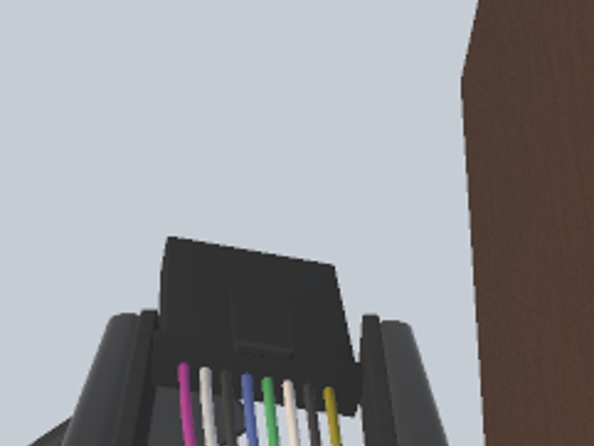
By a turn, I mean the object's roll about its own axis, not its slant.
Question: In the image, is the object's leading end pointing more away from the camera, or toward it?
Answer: away
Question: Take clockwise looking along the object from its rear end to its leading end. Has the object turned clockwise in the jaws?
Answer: yes
